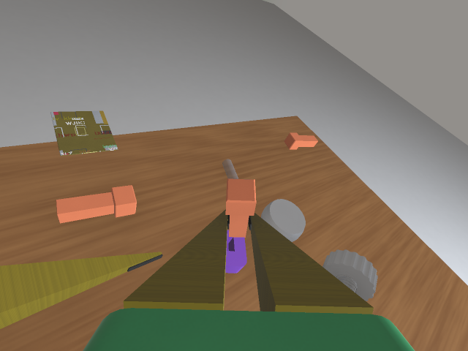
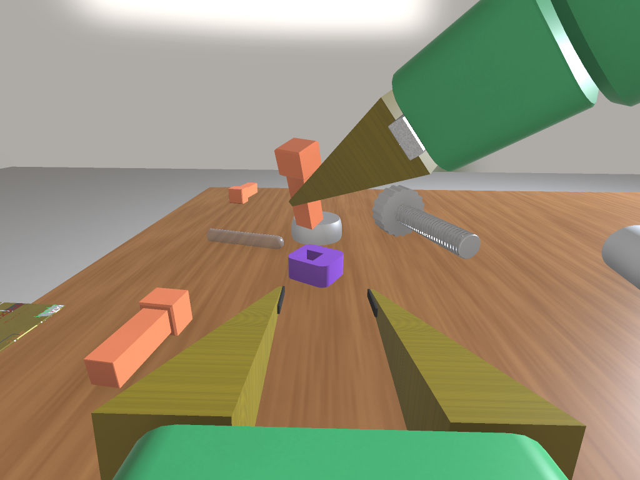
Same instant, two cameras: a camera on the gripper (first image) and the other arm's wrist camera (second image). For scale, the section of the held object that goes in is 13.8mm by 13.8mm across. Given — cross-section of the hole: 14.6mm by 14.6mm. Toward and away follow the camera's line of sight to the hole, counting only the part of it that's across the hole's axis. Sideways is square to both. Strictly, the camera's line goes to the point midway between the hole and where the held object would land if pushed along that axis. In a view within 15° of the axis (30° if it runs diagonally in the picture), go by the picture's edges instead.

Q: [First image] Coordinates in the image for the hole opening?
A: (226, 243)
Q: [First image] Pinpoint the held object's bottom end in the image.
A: (237, 229)
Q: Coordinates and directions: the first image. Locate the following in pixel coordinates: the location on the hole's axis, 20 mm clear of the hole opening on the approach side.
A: (234, 232)
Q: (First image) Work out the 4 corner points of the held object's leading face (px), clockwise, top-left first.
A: (229, 222), (245, 222), (245, 237), (228, 237)
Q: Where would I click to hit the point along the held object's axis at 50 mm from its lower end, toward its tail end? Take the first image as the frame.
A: (240, 196)
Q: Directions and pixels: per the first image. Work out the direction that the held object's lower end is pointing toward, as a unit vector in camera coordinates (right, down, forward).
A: [-0.03, 0.64, 0.77]
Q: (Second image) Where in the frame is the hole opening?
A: (309, 254)
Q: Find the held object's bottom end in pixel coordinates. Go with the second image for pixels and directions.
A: (309, 222)
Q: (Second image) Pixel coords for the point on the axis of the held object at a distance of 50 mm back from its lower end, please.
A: (298, 156)
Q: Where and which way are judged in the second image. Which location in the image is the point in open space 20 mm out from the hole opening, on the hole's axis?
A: (309, 229)
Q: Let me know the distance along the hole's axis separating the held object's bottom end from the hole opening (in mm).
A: 24.9 mm
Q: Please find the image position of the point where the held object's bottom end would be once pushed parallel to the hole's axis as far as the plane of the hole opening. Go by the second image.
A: (310, 254)
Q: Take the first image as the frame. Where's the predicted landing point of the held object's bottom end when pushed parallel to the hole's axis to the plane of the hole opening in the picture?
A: (227, 242)
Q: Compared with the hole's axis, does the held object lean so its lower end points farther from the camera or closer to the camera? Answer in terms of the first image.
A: Farther
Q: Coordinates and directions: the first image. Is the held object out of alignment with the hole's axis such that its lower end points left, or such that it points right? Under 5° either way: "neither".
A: Right
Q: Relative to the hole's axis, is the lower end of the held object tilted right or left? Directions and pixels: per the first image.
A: Right
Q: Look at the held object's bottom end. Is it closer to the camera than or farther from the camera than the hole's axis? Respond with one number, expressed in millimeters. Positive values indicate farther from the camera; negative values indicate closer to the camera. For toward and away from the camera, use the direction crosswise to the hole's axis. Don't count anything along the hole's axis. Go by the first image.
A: 0.8
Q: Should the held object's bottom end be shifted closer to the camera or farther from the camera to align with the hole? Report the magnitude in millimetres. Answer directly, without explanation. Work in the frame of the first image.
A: Closer, 0.8 mm
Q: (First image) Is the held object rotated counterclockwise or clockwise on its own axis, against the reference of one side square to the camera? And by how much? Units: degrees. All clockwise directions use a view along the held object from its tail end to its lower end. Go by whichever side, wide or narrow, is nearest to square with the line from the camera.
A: Counterclockwise, 5°
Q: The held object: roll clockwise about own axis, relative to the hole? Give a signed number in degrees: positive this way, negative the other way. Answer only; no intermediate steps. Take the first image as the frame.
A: 4
